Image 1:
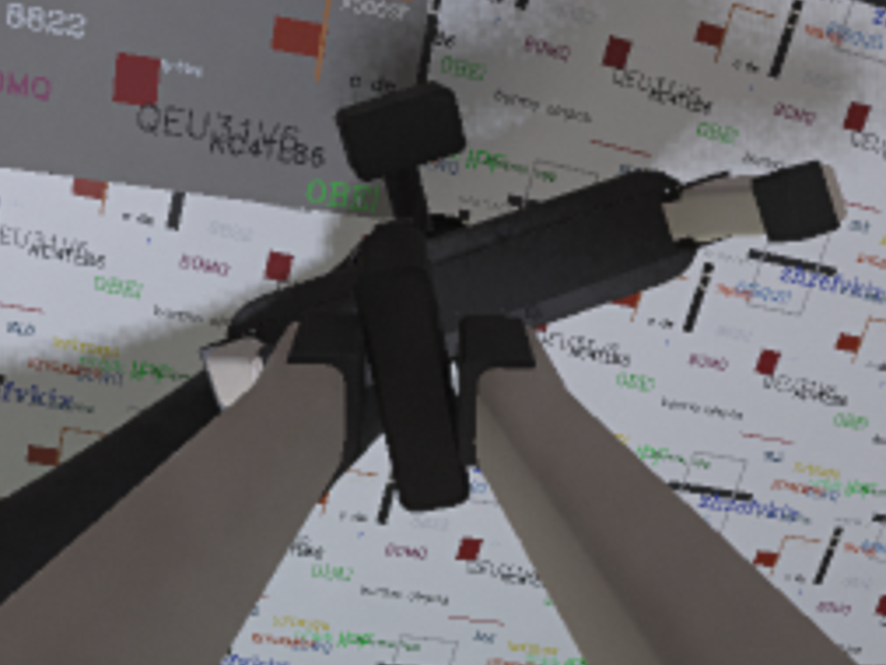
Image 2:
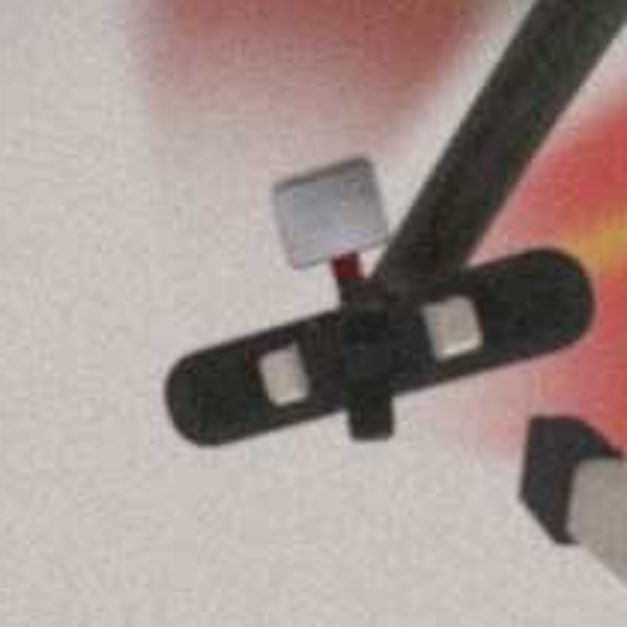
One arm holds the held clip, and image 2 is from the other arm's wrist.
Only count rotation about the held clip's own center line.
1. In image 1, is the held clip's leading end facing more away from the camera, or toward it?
away
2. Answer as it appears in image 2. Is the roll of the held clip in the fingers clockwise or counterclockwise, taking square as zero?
clockwise
